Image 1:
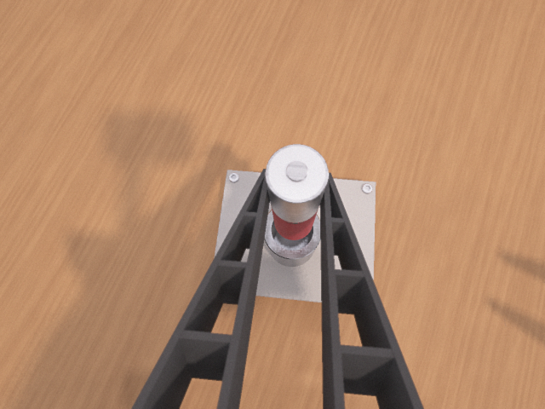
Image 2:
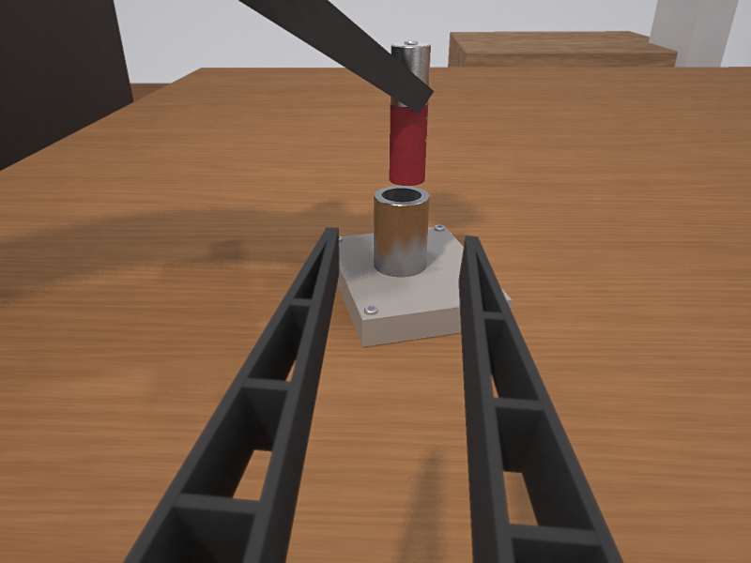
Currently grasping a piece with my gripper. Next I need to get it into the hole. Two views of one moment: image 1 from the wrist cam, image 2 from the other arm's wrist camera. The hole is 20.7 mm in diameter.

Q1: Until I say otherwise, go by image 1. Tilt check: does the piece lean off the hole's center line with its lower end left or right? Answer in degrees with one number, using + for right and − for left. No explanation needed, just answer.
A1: 0.0
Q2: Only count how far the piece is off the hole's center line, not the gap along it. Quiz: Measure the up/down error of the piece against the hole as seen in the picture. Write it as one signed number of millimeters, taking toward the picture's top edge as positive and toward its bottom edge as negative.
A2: +2.5 mm
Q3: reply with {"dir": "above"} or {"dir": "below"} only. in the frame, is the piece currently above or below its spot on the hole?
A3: {"dir": "above"}
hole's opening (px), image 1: (292, 229)
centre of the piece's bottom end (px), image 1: (293, 221)
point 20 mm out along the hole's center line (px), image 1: (292, 220)
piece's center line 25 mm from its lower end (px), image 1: (294, 207)
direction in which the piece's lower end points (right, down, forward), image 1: [0.04, 0.27, 0.96]
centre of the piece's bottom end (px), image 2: (406, 180)
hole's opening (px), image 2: (401, 194)
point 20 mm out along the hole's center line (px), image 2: (402, 157)
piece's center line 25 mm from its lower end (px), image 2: (408, 131)
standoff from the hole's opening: 7.6 mm
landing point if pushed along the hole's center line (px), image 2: (406, 194)
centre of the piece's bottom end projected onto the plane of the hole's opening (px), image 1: (293, 224)
